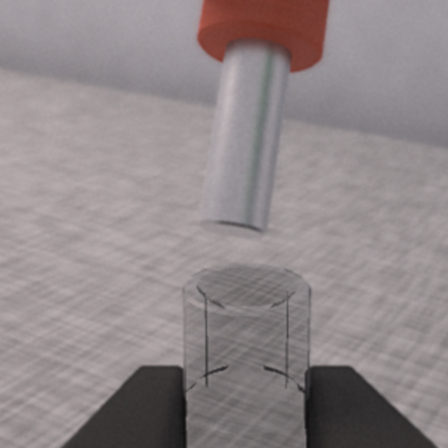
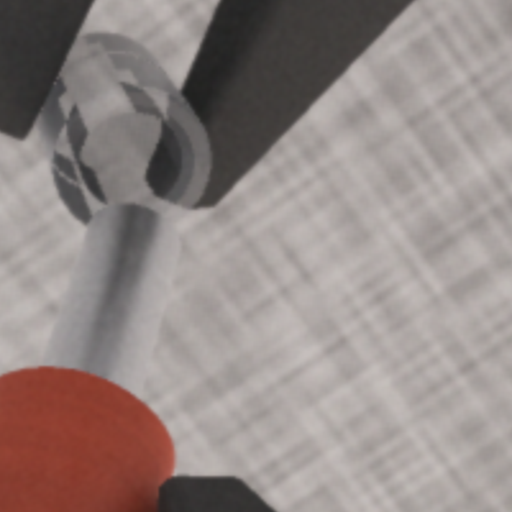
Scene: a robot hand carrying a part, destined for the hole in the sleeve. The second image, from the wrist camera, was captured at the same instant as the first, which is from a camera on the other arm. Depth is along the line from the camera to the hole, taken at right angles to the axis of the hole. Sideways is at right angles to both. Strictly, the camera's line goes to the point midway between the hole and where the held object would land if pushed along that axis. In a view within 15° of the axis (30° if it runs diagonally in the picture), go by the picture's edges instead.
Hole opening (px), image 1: (246, 285)
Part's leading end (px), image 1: (231, 231)
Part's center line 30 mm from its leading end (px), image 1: (266, 3)
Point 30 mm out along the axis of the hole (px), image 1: (248, 22)
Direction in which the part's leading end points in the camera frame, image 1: [-0.15, 0.95, -0.28]
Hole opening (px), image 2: (132, 164)
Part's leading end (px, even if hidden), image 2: (134, 236)
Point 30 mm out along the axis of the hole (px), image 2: (196, 293)
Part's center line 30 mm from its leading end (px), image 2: (52, 503)
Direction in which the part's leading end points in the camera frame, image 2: [0.29, -0.60, 0.75]
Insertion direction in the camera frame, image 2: [-0.05, -0.27, 0.96]
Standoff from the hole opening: 4.8 mm
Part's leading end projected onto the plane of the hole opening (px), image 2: (126, 217)
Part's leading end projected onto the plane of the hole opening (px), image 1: (231, 269)
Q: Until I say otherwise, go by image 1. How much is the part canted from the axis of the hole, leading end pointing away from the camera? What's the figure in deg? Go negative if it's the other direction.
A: -28.8
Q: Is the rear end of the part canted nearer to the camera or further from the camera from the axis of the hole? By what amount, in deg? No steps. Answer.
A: Further, 28.8°
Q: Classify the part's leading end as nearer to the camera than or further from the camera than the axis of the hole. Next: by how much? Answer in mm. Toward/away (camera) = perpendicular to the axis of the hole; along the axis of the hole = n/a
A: Further, 4.9 mm
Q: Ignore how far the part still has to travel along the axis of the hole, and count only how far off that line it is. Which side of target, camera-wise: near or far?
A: Far.
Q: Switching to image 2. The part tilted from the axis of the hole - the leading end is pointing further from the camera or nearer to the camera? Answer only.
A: Nearer
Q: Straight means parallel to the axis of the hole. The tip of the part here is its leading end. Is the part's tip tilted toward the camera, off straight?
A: Yes.
